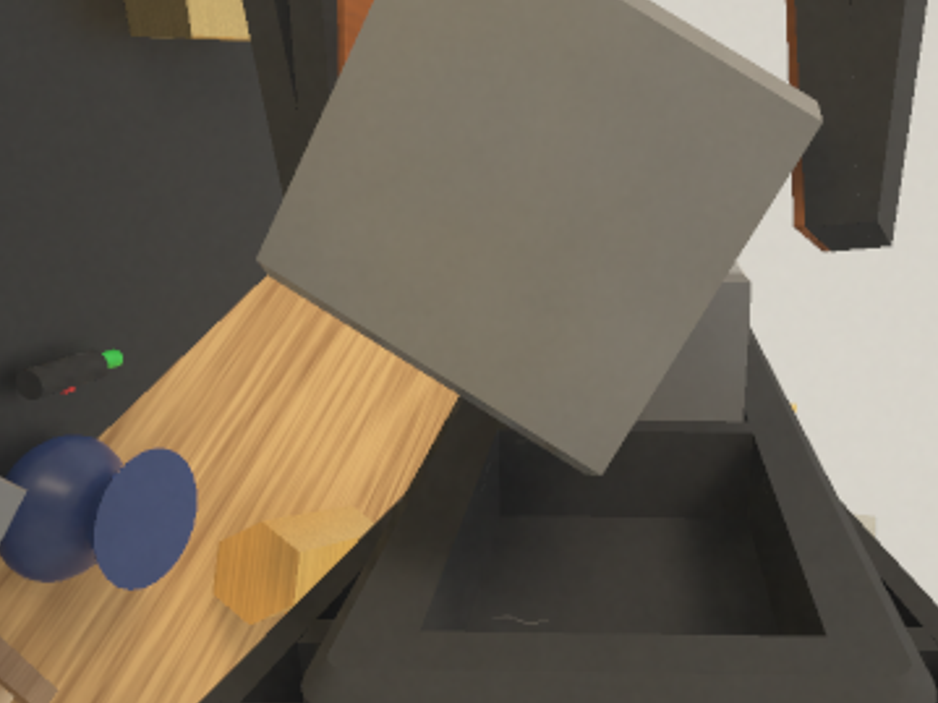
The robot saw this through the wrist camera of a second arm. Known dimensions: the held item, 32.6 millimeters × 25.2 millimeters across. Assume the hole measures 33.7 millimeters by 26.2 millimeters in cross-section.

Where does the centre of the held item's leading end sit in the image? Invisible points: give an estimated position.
[501, 334]
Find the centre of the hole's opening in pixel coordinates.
[624, 509]
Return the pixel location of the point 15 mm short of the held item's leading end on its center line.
[593, 169]
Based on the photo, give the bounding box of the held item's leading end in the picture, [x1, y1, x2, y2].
[269, 245, 650, 474]
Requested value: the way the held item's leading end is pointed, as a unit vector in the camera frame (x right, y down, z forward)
[-0.50, 0.83, 0.25]
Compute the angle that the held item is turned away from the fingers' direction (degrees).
36
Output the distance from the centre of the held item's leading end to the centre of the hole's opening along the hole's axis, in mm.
14
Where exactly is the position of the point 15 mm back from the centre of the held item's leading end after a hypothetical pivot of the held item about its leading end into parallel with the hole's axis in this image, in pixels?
[494, 141]
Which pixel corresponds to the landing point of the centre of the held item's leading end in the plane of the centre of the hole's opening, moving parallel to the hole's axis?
[506, 495]
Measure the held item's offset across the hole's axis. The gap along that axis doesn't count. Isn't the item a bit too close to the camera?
No
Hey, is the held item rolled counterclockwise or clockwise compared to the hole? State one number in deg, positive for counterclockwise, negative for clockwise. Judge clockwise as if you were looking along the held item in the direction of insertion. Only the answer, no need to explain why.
-11
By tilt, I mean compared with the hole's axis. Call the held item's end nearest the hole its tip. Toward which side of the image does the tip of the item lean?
Left
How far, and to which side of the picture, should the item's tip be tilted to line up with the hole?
29° to the right
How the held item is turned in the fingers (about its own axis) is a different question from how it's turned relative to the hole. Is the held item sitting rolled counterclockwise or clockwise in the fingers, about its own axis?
counterclockwise
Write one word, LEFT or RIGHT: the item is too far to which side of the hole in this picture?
LEFT
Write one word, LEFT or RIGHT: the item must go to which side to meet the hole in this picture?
RIGHT
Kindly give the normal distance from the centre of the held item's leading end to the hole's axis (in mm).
10
